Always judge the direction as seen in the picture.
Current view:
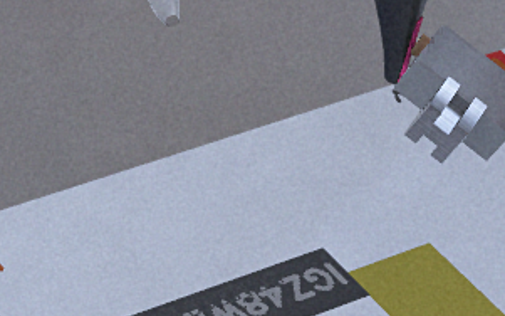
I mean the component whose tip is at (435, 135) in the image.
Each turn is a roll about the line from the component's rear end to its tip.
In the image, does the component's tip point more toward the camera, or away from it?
toward
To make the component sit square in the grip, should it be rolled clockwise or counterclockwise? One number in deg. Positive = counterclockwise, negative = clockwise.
18.6
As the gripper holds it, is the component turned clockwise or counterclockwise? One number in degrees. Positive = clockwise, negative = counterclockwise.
18.6
